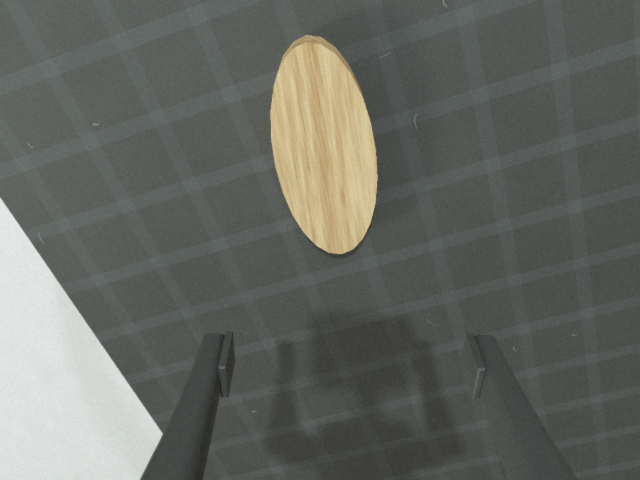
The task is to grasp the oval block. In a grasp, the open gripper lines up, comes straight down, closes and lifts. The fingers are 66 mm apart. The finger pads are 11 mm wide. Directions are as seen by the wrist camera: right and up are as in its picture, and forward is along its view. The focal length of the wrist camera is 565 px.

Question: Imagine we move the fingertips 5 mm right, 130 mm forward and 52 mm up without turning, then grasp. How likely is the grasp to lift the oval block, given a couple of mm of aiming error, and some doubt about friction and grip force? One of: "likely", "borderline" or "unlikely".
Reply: likely

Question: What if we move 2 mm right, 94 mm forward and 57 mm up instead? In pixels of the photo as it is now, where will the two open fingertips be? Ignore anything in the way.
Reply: (269, 181) and (414, 182)

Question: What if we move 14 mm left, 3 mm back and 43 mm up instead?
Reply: (184, 196) and (416, 198)

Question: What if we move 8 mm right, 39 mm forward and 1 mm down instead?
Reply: (273, 328) and (457, 329)

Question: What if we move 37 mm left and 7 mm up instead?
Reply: (105, 320) and (334, 321)

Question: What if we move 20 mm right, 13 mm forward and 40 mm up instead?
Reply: (303, 209) and (514, 211)

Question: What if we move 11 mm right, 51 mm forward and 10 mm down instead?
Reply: (283, 347) and (457, 348)

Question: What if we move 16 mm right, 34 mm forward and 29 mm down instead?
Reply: (294, 409) and (483, 410)

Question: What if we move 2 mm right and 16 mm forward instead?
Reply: (249, 335) and (457, 337)
